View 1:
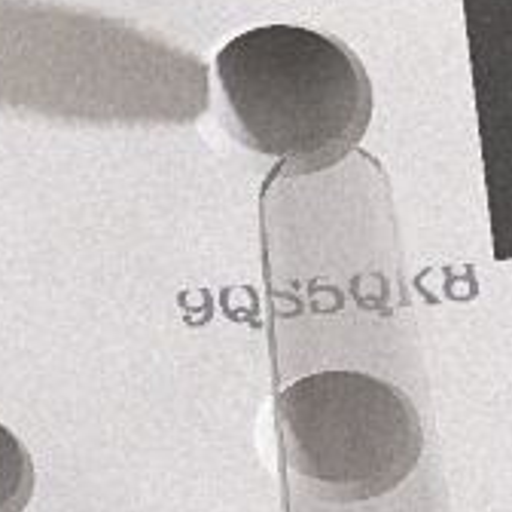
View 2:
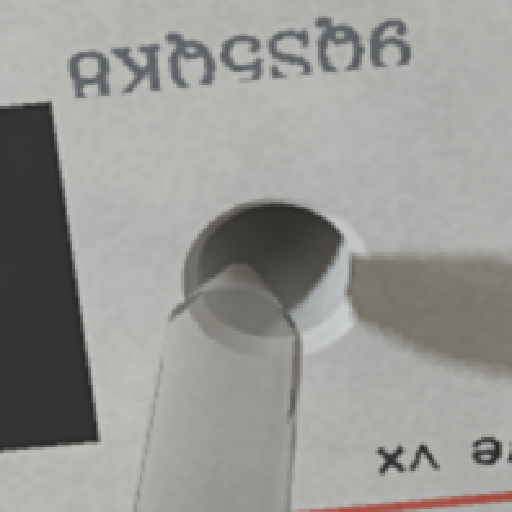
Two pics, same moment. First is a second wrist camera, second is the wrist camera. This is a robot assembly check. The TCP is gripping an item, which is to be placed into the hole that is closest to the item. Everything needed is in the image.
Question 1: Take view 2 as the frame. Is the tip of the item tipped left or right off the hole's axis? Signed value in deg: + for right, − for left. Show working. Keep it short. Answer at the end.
Tip at (240, 277)
20 mm back along its center line: (216, 459)
If it were straight, that would be at (258, 455)
The difference has a component of 42.0 px left
At about 16.62 px/mm, that's 42.0 / 16.62 = 2.5 mm
Its back end leans asin(2.5 / 20) = 7° that way, so its tip points right
Answer: 7
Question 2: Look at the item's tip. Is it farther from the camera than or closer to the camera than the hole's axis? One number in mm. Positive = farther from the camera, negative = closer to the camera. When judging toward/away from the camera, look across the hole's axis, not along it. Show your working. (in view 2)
View 2: tip at (240, 277), hole at (276, 280)
View 1: tip at (317, 135), hole at (281, 99)
Let g be the gap along the axis, d the offset away from view 2's camera, and s the offset to the right in view 2
s ≈ -2.5 mm
In view 2 it looks -0.4 mm out along the axis: 0.53 g + 0.85 d + 0.01 s = -0.4
In view 1 it looks 2.2 mm out along the axis: 0.54 g - 0.82 d + 0.22 s = 2.2
Solving: g = 2.3 mm, d = -1.9 mm
Answer: -1.9
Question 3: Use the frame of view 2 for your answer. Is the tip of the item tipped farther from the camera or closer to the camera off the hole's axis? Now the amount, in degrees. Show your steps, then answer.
Tip at (240, 277)
20 mm back along its center line: (216, 459)
If it were straight, that would be at (258, 455)
The difference has a component of 1.3 px farther from the camera
At about 13.66 px/mm, that's 1.3 / 13.66 = 0.1 mm
Its back end leans asin(0.1 / 20) = 0° that way
Answer: 0°
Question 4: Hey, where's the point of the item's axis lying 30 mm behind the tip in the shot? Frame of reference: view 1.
(354, 412)
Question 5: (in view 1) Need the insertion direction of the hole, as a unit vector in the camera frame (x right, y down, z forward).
[0.00, -0.41, 0.91]
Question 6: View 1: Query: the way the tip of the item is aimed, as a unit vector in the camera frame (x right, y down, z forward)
[-0.12, -0.39, 0.91]
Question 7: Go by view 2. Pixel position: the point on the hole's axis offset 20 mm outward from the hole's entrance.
(299, 453)
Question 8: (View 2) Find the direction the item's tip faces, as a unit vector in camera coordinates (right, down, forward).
[0.12, -0.42, 0.90]
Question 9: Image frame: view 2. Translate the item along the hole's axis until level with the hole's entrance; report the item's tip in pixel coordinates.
(238, 260)
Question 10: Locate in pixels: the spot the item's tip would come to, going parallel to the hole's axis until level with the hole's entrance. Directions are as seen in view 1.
(318, 118)
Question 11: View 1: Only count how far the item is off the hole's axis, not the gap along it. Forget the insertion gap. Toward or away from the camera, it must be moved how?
Toward the camera
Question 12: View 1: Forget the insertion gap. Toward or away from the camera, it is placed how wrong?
Too far away from the camera
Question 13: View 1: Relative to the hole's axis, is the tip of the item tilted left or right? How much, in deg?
Left, 7°
